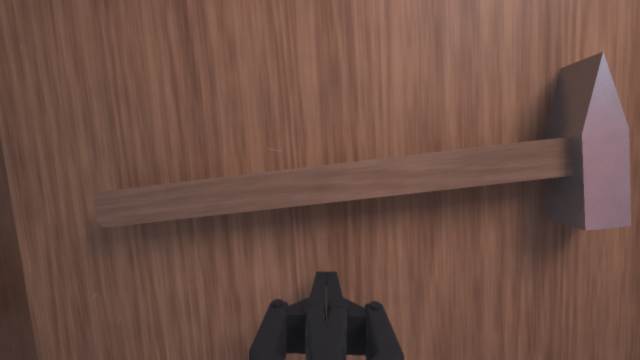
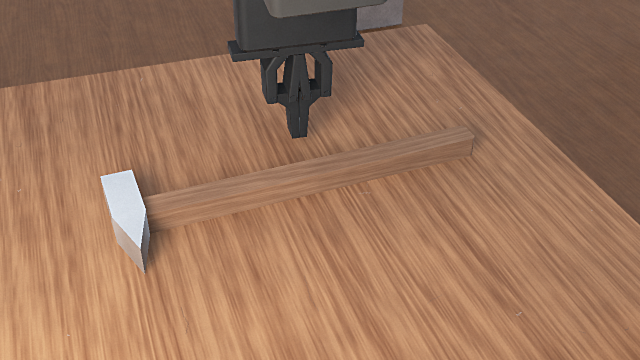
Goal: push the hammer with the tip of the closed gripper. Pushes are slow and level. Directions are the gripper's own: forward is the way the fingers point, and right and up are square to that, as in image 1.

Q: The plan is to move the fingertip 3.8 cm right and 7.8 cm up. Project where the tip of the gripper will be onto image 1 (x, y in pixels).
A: [399, 145]

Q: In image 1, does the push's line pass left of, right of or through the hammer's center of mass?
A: Left of it

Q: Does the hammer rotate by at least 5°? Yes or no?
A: Yes

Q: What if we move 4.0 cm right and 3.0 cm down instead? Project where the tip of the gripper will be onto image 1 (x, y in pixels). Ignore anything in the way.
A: [395, 338]

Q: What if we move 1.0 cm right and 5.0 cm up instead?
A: [345, 197]

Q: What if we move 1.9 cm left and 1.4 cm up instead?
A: [292, 261]
